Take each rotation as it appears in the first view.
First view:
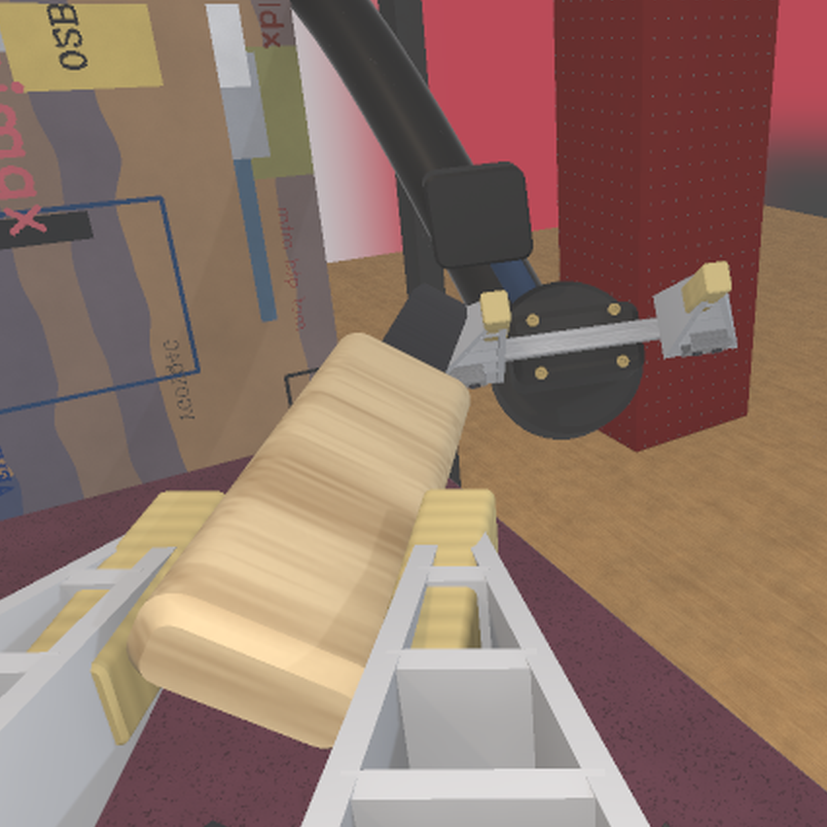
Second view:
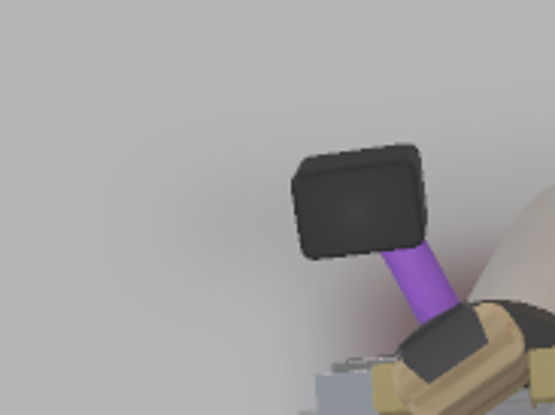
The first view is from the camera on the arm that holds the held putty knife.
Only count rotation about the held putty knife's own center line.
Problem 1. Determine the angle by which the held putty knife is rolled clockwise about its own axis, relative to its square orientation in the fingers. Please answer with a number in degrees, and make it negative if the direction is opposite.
30
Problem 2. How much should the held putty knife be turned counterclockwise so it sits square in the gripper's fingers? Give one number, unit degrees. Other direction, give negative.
30
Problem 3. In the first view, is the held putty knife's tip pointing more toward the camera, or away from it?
Away
